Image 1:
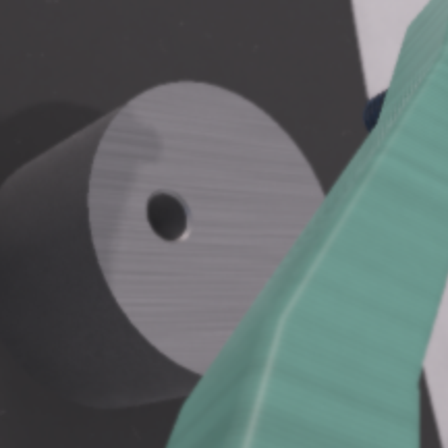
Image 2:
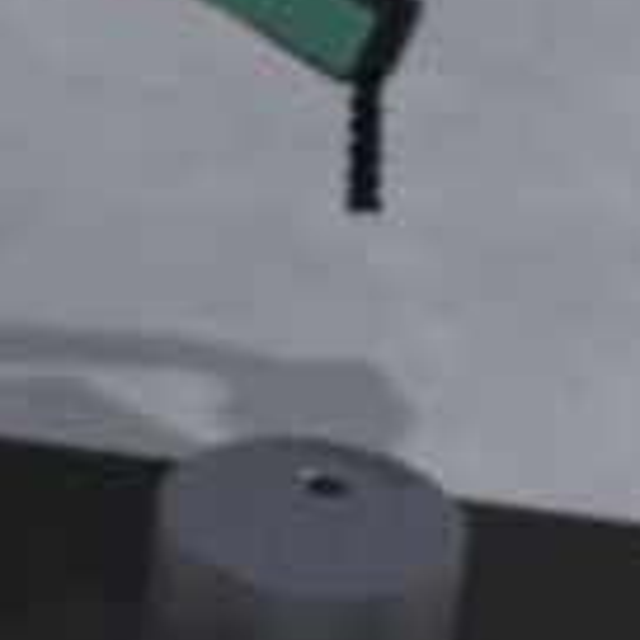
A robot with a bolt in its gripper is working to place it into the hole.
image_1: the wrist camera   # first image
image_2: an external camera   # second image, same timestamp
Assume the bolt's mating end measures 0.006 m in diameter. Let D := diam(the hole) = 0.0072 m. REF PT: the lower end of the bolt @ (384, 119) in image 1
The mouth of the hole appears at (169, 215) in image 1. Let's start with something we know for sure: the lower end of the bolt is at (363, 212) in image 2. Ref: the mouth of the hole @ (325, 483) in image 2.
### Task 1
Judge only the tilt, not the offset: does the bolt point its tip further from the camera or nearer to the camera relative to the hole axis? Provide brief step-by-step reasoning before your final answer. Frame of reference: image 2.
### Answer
If it were straight, the bolt would be seen about 65° from end-on
It's seen about 84° from end-on
Its back end leans 84 - 65 = 19° further from the camera, so its tip points nearer to the camera
So: nearer
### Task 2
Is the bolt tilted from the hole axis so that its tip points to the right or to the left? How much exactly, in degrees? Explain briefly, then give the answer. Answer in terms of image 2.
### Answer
Tip at (363, 212)
20 mm back along its center line: (367, 79)
If it were straight, that would be at (380, 91)
The difference has a component of 14.9 px to the left
At about 6.75 px/mm, that's 14.9 / 6.75 = 2.2 mm
Its back end leans asin(2.2 / 20) = 6° that way, so its tip points to the right
So: right, 6°
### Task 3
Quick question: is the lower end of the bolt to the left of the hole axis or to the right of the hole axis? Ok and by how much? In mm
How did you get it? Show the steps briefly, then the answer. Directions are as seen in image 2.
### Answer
Tip at (363, 212), hole at (325, 483)
Gap along the axis ≈ 47.1 mm
Pushed straight in, it lands at (324, 481)
Its miss has a component of 1.0 px to the left
Scale that way ≈ 6.4 px/mm
Offset = 1.0 / 6.4 = 0.2 mm
So: left, 0.2 mm
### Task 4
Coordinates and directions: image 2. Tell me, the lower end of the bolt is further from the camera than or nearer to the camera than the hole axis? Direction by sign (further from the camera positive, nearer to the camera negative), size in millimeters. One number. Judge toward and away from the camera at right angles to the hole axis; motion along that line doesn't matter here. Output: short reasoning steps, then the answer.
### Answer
Image 2: tip at (363, 212), hole at (325, 483)
Image 1: tip at (384, 119), hole at (169, 215)
Let g be the gap along the axis, d the offset away from image 2's camera, and s the offset to the right in image 2
s ≈ -0.2 mm
In image 2 it looks 41.2 mm out along the axis: 0.87 g + 0.5 d = 41.2
In image 1 it looks 27.8 mm out along the axis: 0.6 g - 0.74 d + 0.32 s = 27.8
Solving: g = 47.1 mm, d = 0.5 mm
So: +0.5
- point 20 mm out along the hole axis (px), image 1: (249, 180)
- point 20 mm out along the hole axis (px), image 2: (341, 371)
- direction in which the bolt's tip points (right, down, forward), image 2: [-0.01, 0.99, 0.13]
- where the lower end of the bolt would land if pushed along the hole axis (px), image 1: (166, 216)
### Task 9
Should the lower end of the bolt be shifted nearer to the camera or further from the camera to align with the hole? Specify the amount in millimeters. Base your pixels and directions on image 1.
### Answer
further, 0.6 mm
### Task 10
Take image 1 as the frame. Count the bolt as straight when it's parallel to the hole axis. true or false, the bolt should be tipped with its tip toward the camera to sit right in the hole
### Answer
true
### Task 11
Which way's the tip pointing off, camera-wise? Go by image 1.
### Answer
Away from the camera.
